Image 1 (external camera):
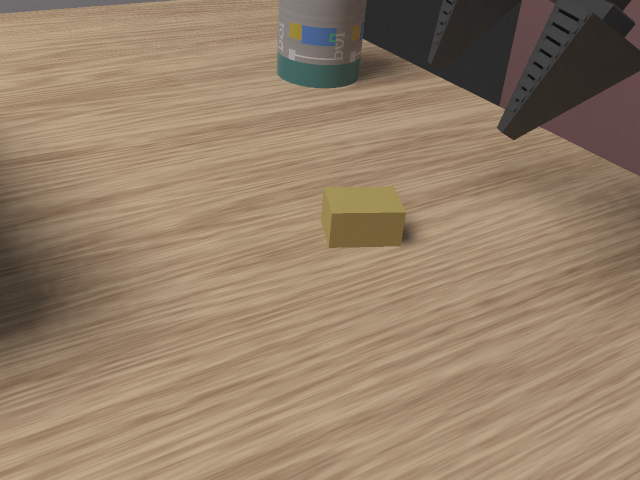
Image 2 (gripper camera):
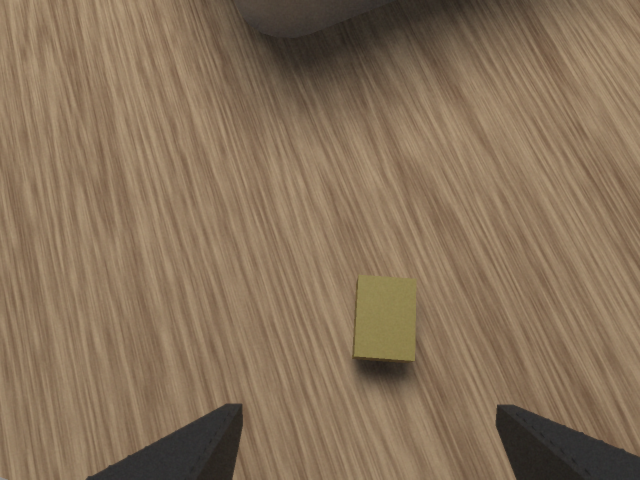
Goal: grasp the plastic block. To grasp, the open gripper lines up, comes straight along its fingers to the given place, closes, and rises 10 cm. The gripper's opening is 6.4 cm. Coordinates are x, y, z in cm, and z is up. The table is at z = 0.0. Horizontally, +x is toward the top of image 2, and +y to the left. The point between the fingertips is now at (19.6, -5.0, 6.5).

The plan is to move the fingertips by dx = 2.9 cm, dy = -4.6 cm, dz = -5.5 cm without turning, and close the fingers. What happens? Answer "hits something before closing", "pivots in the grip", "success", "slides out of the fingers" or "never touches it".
hits something before closing
